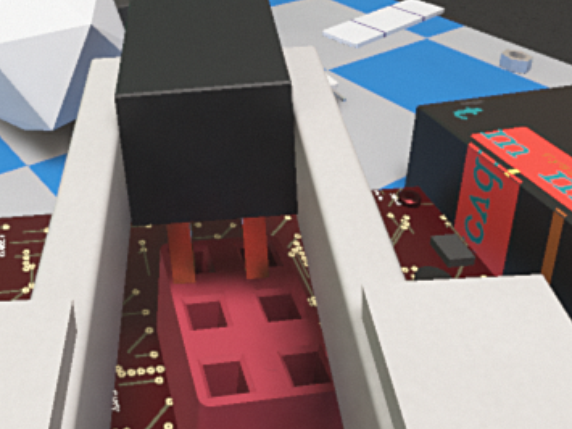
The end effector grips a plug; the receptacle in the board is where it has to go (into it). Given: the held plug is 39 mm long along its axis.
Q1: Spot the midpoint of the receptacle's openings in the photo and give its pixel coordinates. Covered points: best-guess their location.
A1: [243, 307]
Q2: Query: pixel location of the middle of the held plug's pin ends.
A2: [217, 222]
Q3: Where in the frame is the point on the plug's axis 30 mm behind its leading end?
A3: [203, 76]
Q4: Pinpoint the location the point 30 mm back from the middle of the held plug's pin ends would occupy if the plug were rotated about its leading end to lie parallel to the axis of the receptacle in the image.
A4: [228, 70]
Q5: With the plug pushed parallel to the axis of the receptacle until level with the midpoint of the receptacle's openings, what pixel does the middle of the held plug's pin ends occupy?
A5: [216, 233]
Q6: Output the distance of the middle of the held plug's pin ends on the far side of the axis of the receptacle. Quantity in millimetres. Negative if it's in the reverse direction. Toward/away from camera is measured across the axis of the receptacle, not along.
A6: 17.6
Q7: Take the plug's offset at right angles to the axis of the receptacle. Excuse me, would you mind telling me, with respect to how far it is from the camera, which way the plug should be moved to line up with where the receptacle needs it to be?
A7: Nearer the camera
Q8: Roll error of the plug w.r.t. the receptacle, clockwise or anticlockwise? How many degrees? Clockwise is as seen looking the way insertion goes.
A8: Clockwise, 11 degrees
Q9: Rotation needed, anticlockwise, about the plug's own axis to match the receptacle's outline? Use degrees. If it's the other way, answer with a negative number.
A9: 11
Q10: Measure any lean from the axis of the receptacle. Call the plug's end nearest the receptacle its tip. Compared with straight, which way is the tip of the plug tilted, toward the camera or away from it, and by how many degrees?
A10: Away from the camera, 5°
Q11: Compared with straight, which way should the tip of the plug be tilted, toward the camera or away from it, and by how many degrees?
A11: Toward the camera, 5°
